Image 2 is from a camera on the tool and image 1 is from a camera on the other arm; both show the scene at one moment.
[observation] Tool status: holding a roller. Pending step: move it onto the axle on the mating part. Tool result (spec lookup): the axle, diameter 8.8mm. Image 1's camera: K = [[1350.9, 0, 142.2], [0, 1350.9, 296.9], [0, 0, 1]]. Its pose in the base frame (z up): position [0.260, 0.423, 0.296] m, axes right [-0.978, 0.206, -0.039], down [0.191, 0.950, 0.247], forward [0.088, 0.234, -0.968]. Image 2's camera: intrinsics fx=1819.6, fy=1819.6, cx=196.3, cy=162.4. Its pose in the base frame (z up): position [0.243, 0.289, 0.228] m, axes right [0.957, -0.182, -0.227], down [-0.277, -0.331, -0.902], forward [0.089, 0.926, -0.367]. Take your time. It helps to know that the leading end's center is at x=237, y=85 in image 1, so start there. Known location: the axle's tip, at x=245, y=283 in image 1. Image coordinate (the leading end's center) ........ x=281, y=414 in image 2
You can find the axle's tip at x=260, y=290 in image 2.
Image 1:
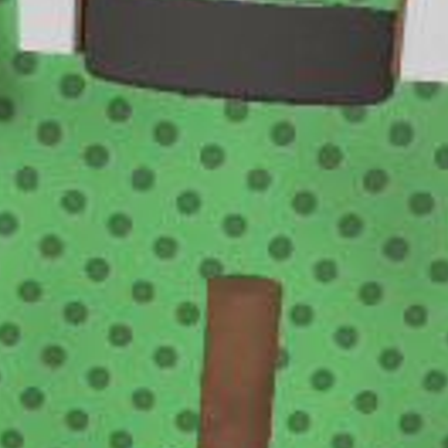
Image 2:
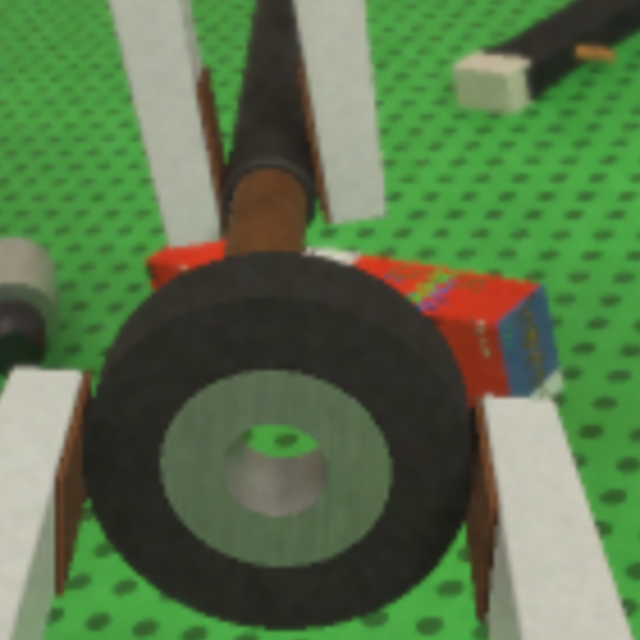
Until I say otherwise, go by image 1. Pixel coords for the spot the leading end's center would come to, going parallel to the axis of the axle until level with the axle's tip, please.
x=223, y=276
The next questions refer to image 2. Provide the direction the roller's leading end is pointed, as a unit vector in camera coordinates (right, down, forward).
[0.10, -0.40, 0.91]
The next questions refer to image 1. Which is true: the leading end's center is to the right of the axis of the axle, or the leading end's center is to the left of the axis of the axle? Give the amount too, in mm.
left, 2.6 mm
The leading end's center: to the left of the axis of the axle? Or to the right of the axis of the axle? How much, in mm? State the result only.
left, 2.6 mm
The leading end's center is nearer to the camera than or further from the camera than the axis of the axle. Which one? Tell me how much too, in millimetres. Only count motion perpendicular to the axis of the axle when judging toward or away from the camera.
further, 2.5 mm
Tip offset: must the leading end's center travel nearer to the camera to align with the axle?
yes
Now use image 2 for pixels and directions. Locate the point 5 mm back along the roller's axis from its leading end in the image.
x=278, y=442
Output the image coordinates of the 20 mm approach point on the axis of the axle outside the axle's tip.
x=250, y=382
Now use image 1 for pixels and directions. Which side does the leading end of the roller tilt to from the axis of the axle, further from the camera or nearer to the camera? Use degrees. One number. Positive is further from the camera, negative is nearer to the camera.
-1
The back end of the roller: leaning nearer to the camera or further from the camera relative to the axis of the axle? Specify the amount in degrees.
further, 1°
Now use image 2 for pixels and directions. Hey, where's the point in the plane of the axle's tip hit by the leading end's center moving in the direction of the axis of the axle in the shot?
x=289, y=308
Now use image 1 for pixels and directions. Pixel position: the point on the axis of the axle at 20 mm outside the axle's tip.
x=258, y=110
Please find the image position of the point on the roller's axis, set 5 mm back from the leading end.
x=241, y=40
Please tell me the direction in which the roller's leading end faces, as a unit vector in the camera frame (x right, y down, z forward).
[-0.09, 0.97, 0.25]
